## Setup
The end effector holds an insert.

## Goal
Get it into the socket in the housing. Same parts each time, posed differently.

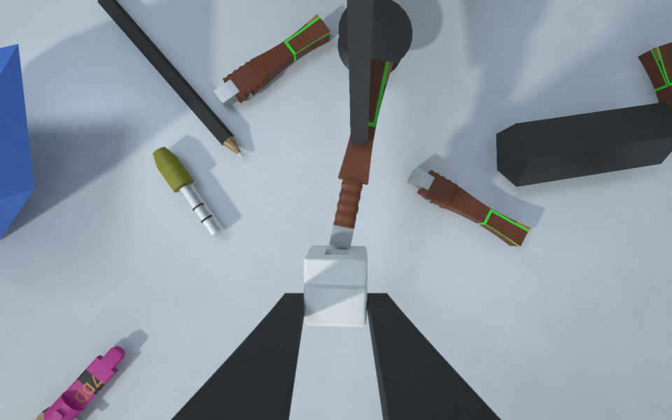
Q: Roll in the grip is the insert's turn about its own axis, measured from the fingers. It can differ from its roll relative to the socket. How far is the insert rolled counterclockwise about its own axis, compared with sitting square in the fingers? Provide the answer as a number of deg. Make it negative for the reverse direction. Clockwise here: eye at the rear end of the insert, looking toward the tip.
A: -1

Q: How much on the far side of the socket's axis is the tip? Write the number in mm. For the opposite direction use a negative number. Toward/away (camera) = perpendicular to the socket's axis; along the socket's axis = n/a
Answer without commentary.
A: 4.5

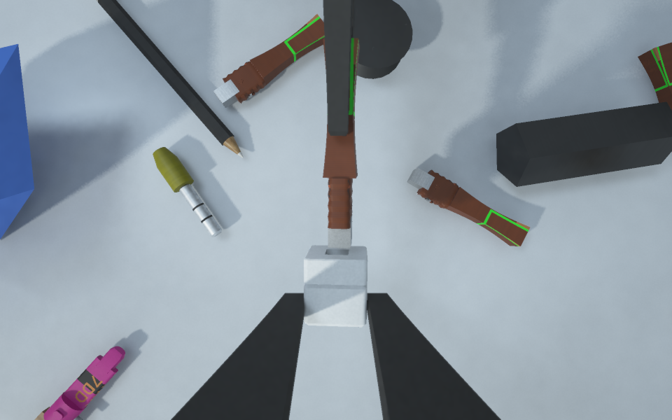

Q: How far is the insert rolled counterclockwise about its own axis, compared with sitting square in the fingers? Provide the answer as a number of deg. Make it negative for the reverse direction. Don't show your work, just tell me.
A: -2

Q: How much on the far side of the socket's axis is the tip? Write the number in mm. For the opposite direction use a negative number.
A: -2.4

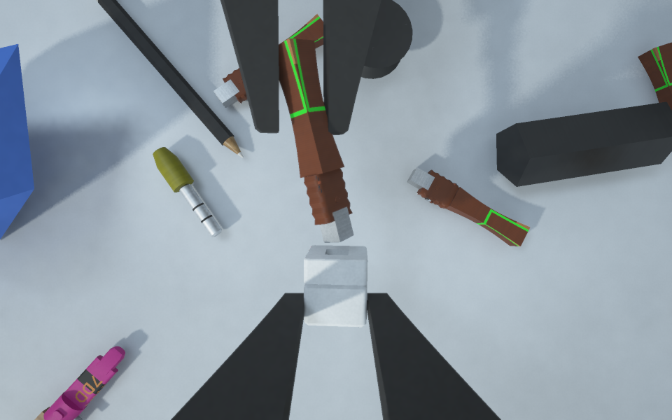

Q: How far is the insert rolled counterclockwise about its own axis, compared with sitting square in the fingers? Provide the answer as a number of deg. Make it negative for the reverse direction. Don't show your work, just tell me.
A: 30

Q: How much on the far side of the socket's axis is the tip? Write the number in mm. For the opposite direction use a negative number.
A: -1.2

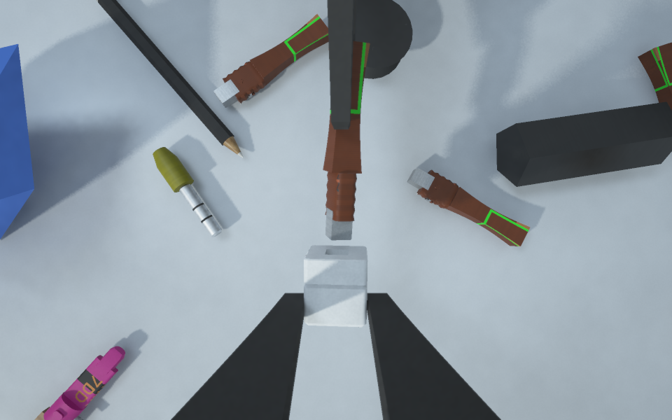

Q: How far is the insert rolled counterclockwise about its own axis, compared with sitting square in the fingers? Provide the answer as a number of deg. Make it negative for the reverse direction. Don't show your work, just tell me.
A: 21

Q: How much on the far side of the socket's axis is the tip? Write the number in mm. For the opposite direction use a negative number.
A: 4.5

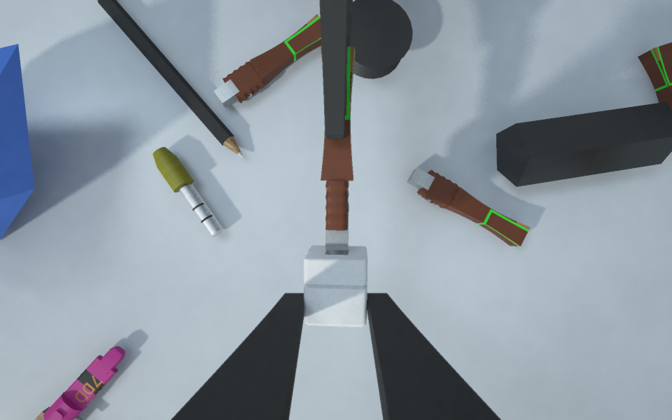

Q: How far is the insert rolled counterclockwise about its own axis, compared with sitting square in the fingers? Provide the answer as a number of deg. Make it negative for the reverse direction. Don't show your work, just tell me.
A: 0

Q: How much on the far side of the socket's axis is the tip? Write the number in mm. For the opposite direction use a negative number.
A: 0.0

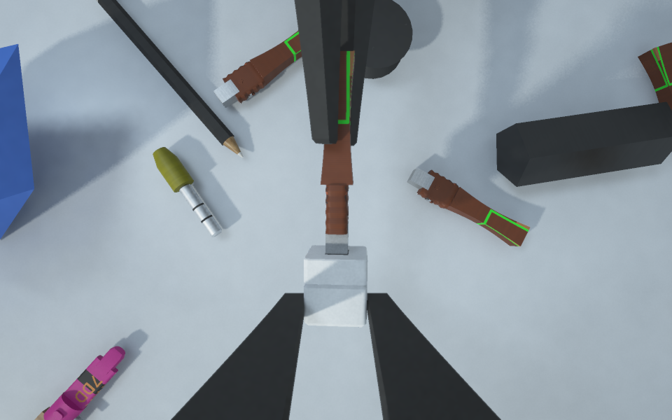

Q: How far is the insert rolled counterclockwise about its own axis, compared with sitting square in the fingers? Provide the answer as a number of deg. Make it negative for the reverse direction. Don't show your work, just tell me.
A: 19

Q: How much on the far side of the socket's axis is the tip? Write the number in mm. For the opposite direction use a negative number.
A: 0.1

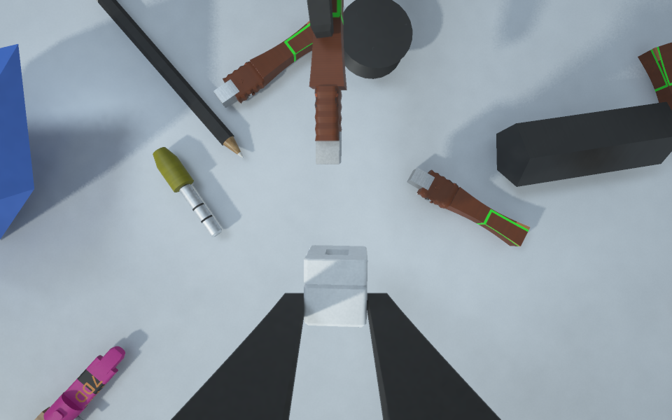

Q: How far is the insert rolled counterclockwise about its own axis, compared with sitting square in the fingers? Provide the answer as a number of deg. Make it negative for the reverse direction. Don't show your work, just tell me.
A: 0

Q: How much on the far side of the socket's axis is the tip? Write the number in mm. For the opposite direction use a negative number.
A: -4.9

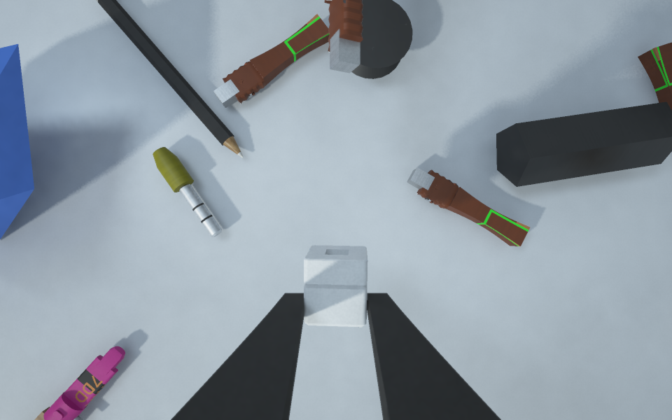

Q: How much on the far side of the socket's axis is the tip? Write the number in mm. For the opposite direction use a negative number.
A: -0.2
